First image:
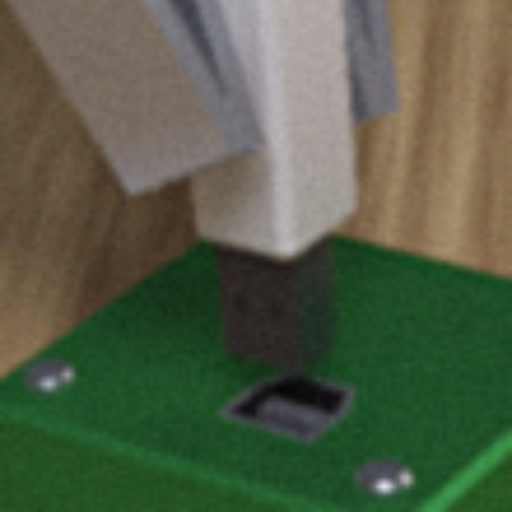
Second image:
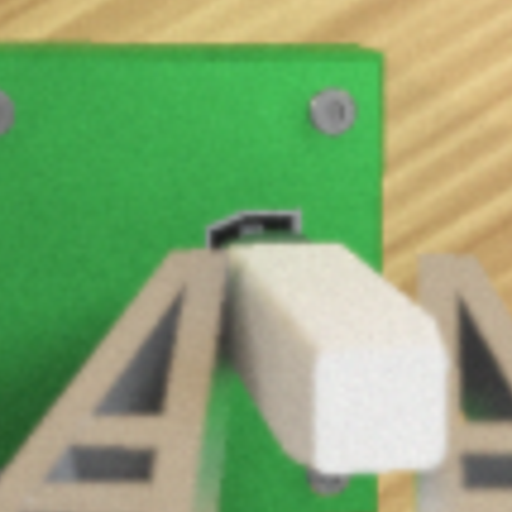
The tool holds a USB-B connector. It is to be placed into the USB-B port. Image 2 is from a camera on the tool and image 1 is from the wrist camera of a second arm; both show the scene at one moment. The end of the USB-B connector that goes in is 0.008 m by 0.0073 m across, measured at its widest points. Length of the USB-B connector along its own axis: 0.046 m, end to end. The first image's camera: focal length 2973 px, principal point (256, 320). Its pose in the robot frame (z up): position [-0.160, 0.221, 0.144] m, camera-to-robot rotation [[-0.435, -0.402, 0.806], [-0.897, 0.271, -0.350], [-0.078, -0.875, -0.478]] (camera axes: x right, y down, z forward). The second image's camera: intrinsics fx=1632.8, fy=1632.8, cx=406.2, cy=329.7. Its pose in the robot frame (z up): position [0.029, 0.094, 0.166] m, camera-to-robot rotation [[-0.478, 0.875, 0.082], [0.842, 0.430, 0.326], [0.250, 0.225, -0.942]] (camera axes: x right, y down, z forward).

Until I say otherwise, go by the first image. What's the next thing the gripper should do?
It's lined up and straight, so guide it straight in.
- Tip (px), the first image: (288, 347)
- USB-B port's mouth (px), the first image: (293, 404)
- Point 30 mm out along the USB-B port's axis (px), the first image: (267, 87)
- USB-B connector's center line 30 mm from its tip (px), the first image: (260, 25)
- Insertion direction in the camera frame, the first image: [0.08, 0.87, 0.48]
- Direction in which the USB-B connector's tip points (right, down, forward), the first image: [0.08, 0.87, 0.48]
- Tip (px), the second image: (260, 274)
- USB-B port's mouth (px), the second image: (253, 260)
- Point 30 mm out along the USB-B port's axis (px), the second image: (315, 331)
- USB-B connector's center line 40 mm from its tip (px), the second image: (358, 385)
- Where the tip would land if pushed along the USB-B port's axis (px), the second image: (250, 263)
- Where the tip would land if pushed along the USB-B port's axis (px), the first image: (293, 402)
